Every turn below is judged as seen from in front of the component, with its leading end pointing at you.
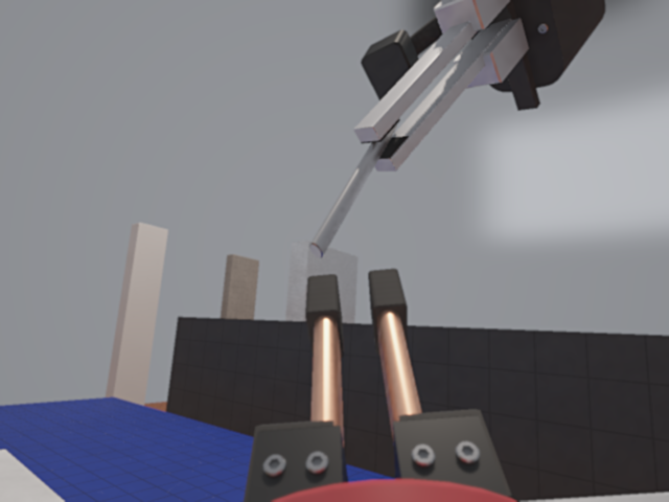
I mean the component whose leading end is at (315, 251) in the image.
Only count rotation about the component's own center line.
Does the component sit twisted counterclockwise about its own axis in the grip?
no
